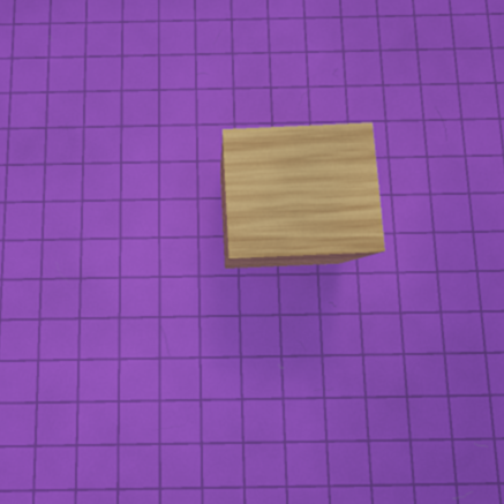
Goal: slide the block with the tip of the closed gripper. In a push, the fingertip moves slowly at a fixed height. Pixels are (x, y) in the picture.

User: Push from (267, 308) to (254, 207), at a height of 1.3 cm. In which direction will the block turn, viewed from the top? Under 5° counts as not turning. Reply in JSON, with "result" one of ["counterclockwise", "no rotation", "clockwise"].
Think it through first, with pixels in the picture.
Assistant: In the picture, it goes mostly up.
The center of mass is at (289, 205). Projected to the push's height, it's at (283, 211).
The push's line passes left of the center of mass.
Pushing up, left of the center of mass, turns it clockwise.
Answer: {"result": "clockwise"}
